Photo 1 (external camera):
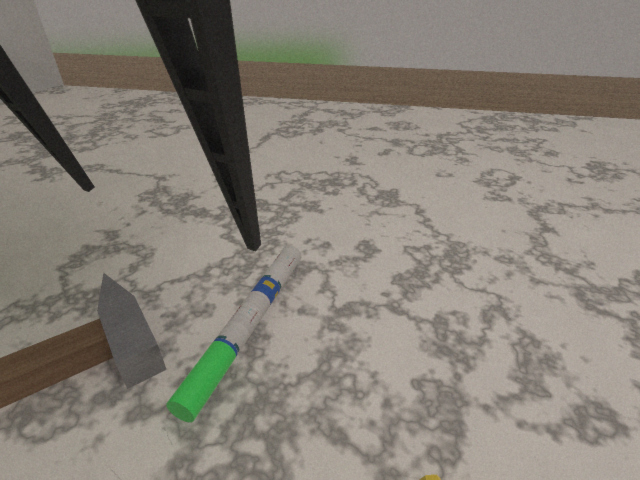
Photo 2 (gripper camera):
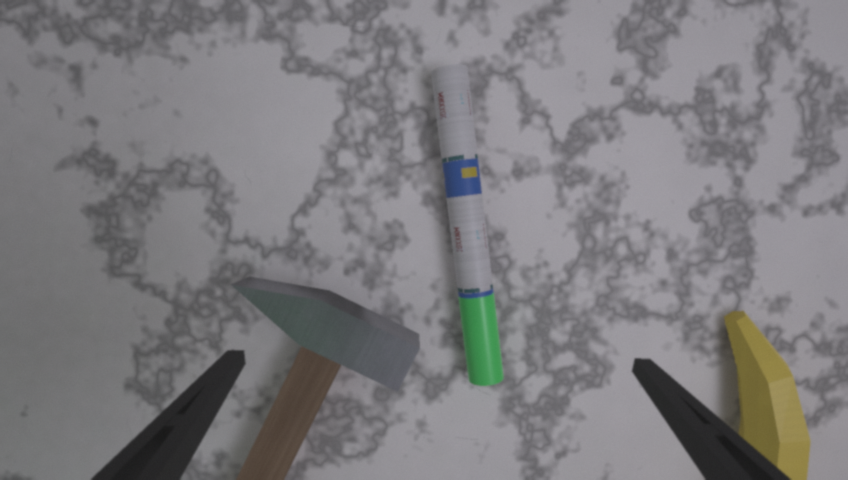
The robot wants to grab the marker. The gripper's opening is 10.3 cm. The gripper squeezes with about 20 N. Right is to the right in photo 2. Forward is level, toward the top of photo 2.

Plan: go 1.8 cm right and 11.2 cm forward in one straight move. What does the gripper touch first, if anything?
Nothing
